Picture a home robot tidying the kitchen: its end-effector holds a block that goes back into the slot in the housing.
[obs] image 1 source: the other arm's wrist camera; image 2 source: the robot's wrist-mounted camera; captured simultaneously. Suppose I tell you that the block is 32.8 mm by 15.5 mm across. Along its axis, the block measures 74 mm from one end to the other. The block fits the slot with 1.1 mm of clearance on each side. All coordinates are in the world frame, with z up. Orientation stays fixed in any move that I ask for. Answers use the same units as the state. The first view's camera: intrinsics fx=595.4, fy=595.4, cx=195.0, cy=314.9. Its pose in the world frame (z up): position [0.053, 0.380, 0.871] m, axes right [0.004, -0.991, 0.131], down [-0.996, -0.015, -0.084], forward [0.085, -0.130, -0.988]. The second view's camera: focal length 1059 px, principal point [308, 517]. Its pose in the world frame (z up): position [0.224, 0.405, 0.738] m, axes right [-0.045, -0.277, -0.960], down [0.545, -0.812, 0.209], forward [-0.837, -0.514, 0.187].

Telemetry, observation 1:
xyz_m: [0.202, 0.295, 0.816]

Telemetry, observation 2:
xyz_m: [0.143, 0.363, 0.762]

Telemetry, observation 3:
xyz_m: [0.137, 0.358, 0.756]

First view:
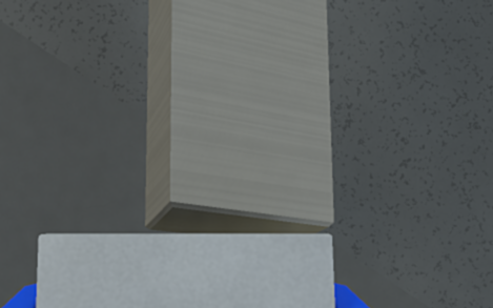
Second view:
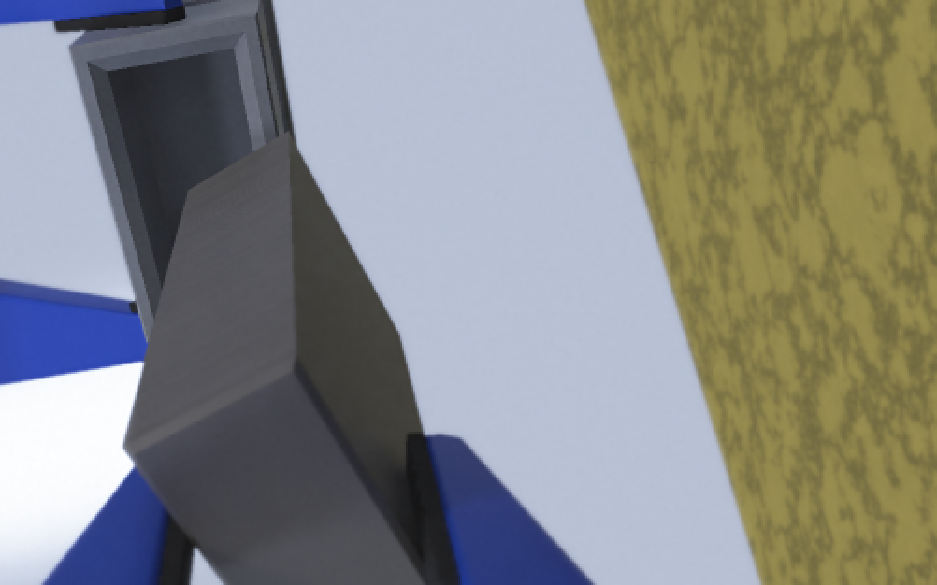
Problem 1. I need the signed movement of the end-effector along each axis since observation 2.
[-0.006, -0.005, -0.006]

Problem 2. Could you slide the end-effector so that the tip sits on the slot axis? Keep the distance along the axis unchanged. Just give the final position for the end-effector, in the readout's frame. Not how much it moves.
[0.138, 0.370, 0.768]

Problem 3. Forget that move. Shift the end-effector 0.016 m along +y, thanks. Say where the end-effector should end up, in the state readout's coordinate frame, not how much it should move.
[0.137, 0.374, 0.756]
